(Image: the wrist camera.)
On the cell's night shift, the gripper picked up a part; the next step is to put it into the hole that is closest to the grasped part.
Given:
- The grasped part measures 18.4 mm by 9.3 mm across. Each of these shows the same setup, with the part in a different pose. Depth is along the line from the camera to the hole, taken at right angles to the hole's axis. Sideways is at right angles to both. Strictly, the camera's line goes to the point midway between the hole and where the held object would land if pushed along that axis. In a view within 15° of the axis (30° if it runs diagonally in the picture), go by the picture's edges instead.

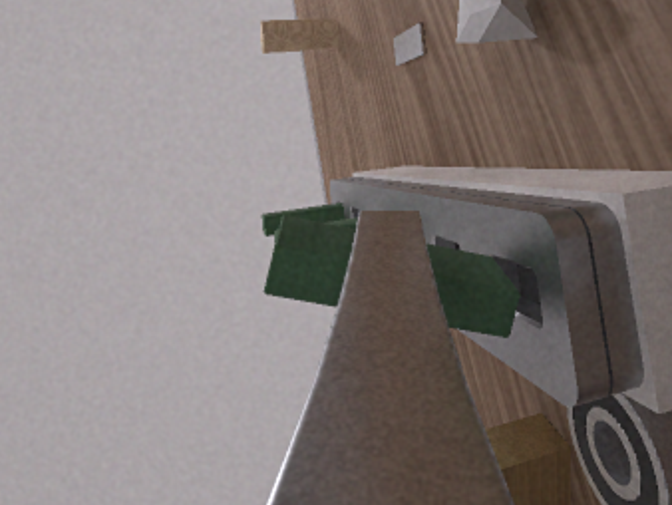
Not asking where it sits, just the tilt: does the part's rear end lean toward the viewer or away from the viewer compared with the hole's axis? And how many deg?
away, 1 degree
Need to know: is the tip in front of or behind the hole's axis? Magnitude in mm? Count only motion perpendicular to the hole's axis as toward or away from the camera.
in front, 2 mm
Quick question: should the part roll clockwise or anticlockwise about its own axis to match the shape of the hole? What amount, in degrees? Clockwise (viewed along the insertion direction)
anticlockwise, 13 degrees
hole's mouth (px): (513, 288)
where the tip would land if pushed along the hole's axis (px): (518, 290)
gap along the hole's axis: 4 mm

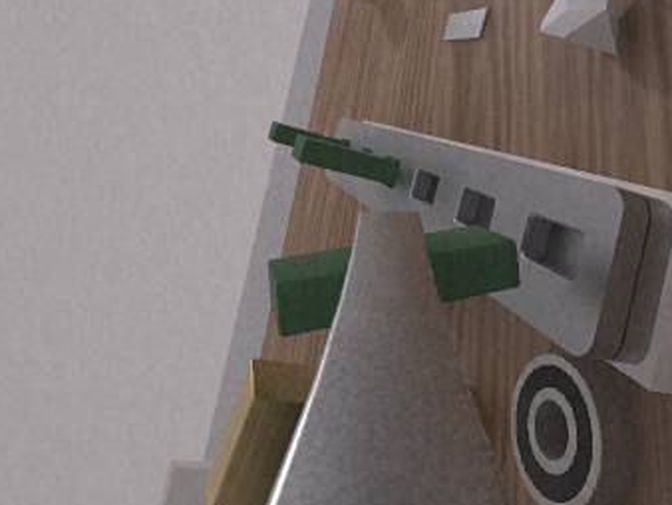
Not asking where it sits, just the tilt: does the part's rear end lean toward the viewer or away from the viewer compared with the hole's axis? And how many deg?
away, 6 degrees
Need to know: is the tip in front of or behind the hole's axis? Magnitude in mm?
in front, 3 mm
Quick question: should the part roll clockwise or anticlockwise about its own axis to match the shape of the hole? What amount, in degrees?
clockwise, 4 degrees
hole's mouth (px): (549, 245)
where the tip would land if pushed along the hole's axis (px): (555, 266)
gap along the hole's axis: 15 mm
